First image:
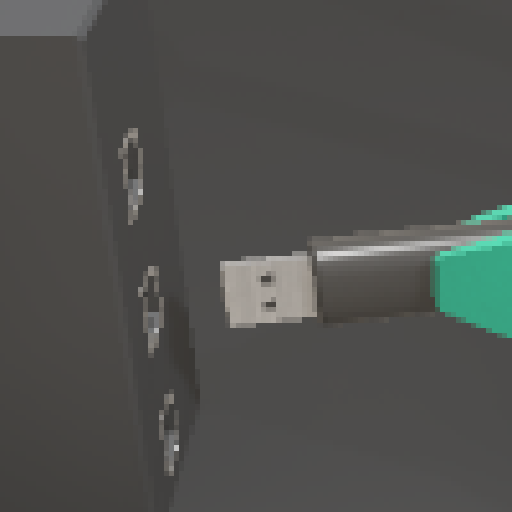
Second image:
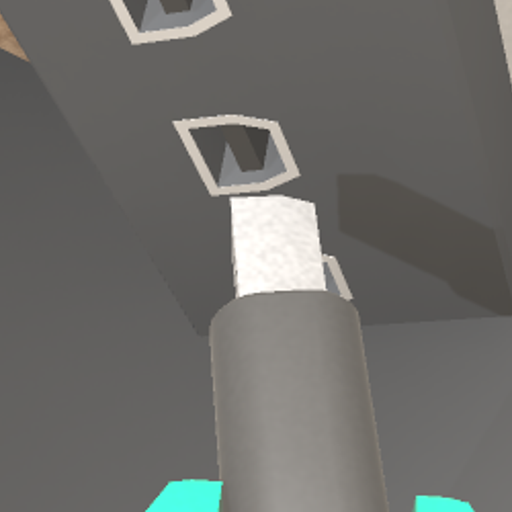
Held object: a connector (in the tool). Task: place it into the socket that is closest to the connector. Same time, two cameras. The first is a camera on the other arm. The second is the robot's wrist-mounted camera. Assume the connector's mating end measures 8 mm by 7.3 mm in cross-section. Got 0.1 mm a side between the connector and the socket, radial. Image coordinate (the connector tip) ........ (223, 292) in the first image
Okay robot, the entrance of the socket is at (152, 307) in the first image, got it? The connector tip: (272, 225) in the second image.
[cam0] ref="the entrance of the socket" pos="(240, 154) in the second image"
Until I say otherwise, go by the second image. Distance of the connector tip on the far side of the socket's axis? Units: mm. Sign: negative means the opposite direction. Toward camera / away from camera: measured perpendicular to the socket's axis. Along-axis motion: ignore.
-1.7
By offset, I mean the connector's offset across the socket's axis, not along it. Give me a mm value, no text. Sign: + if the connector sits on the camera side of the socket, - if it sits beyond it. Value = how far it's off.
1.7
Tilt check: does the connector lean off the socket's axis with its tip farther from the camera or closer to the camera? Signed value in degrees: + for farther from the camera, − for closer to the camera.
+6
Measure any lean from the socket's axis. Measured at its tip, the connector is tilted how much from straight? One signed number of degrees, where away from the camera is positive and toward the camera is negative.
+6°
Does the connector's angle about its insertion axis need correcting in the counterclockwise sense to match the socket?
Yes.
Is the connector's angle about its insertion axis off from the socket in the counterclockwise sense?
No.
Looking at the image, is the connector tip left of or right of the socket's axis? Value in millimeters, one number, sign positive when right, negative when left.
+4.0
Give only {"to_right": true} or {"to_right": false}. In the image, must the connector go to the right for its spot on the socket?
{"to_right": false}
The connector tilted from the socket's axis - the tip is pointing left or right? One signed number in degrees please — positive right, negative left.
-12
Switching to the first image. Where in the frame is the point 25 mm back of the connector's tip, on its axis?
(406, 272)
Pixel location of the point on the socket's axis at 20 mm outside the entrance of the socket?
(302, 307)
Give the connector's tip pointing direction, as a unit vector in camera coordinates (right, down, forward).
[-0.97, 0.14, -0.21]
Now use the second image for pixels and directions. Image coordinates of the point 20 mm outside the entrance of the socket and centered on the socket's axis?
(206, 330)
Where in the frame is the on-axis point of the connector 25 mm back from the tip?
(298, 461)
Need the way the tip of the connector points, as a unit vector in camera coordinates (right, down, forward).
[-0.11, -0.82, 0.56]
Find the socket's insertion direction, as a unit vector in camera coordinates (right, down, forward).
[0.11, -0.85, 0.51]
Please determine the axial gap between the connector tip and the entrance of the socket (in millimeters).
8.9 mm
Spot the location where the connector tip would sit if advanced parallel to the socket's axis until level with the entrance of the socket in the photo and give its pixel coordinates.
(285, 150)
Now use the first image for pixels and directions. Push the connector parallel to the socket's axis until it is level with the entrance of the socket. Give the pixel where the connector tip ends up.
(158, 292)
